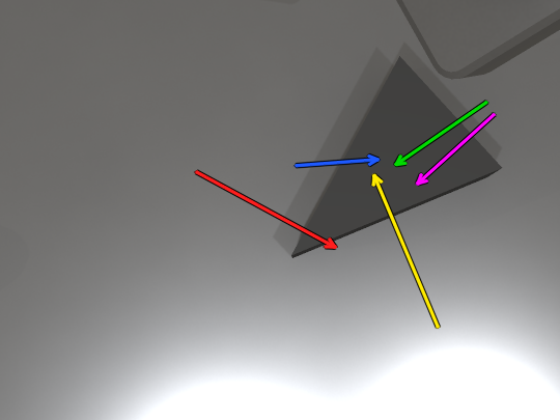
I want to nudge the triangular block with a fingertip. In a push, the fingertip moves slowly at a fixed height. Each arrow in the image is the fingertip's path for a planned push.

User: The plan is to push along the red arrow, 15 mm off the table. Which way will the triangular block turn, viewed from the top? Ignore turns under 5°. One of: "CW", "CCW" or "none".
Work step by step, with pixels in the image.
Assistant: The push goes from (196, 172) to (334, 246).
In the image, it goes mostly right.
The center of mass is at (394, 164).
The push's line passes below the center of mass.
Pushing right, below the center of mass, turns it counterclockwise.
Answer: CCW
